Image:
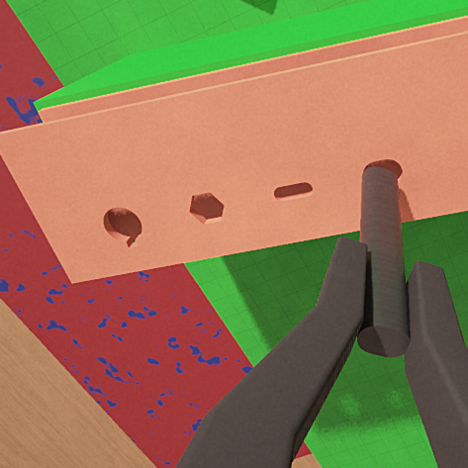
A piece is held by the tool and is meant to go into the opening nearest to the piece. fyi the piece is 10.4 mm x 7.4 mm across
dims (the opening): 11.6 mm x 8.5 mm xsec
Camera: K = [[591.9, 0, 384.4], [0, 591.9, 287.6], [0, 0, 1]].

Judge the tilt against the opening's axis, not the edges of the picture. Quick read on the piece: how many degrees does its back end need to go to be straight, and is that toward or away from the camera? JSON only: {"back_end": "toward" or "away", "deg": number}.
{"back_end": "toward", "deg": 6.5}
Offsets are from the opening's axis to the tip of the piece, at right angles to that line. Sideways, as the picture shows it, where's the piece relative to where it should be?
Too far left
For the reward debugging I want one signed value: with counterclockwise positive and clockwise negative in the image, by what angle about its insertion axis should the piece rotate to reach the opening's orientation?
30.6°
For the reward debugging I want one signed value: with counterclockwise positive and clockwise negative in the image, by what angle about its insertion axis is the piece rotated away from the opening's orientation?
-30.6°
